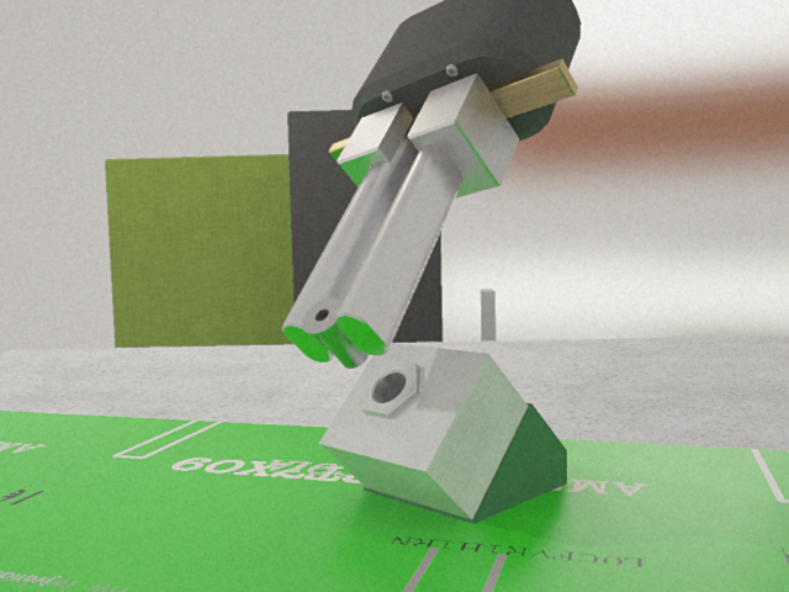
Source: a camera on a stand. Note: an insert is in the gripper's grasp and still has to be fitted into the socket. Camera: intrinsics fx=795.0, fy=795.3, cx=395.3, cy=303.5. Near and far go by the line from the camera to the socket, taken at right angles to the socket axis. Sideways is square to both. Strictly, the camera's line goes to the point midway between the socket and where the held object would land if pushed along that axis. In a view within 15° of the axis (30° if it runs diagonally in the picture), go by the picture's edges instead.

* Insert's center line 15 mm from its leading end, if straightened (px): (331, 329)
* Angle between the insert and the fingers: 93 degrees
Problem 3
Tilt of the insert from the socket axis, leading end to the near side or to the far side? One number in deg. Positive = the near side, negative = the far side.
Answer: -6
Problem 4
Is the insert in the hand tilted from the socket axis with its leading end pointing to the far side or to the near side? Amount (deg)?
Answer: 6 degrees to the far side
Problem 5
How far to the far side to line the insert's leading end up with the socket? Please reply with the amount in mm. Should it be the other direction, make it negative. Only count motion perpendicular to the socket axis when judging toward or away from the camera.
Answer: +2.0
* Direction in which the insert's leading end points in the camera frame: [0.45, 0.62, 0.65]
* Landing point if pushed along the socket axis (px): (388, 391)
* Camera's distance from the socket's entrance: 29.2 cm
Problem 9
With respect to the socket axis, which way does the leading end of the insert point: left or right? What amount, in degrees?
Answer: 2 degrees left
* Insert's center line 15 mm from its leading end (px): (334, 329)
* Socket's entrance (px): (388, 386)
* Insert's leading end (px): (355, 355)
